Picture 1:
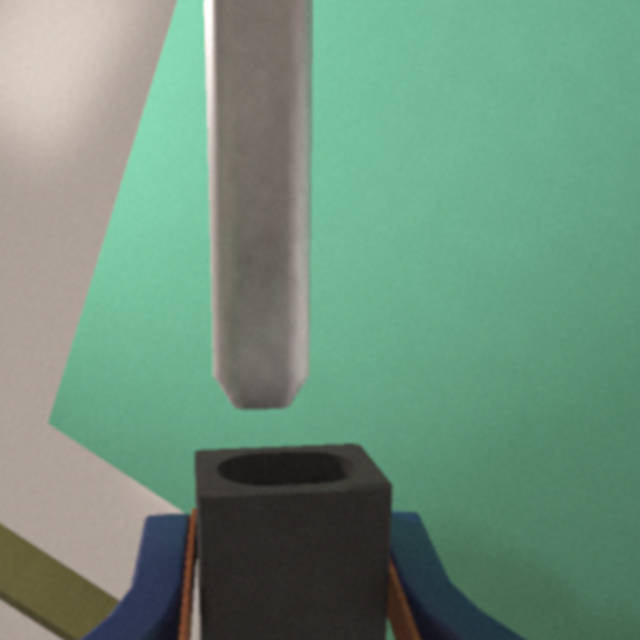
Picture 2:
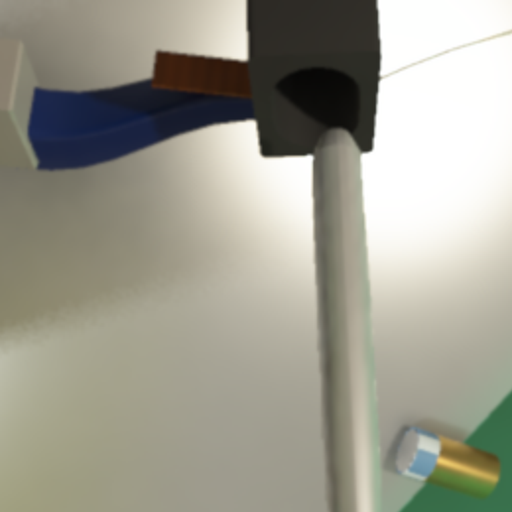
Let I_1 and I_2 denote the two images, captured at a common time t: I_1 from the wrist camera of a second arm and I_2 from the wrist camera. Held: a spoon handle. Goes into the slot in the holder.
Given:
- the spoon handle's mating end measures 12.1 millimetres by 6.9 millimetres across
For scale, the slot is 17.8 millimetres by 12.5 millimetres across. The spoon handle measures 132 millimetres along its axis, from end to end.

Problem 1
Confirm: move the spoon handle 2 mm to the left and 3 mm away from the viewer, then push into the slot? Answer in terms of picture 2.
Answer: Yes. It's already straight, so go ahead.
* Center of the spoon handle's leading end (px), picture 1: (261, 405)
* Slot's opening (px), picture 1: (286, 467)
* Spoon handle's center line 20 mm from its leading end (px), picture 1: (260, 244)
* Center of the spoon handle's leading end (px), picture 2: (334, 144)
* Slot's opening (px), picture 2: (316, 109)
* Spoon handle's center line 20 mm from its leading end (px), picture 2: (341, 279)
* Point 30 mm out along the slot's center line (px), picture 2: (325, 305)
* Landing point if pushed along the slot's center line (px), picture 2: (332, 95)
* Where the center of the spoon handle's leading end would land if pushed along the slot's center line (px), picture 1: (262, 462)
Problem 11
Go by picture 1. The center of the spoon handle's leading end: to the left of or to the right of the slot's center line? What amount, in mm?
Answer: Left, 3 mm
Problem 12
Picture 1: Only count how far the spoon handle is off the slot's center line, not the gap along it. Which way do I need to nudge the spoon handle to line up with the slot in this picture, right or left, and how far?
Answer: Right, 3 mm
